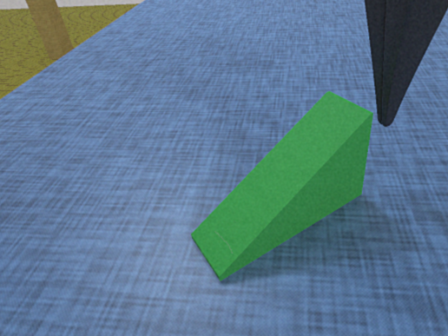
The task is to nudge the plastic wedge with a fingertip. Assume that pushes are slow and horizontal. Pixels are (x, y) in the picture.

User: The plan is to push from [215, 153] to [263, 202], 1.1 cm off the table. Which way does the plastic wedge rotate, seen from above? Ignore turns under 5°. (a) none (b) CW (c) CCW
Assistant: c
